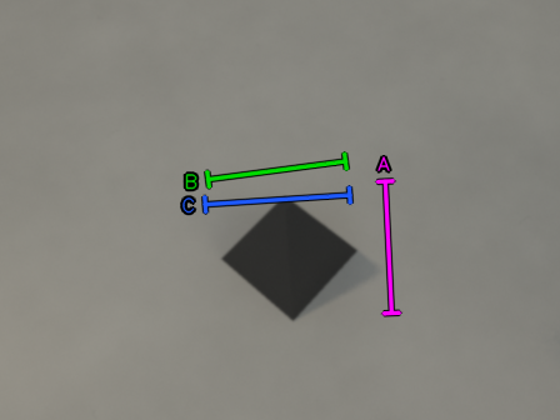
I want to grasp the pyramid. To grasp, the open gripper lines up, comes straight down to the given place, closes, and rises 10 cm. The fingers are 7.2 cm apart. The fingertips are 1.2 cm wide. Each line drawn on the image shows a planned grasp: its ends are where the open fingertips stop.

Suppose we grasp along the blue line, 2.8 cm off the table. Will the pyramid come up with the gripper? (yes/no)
no
